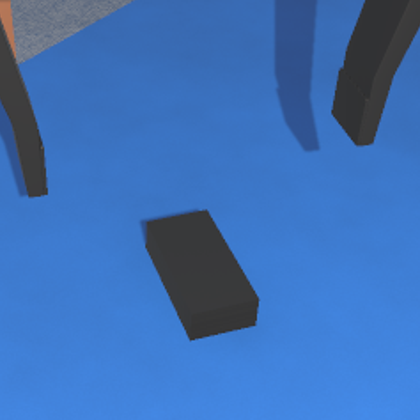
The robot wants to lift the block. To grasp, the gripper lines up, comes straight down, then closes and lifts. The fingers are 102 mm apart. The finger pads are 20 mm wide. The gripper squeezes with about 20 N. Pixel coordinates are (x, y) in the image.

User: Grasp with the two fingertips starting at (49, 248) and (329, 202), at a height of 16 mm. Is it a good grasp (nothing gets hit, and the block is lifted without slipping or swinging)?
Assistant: No.
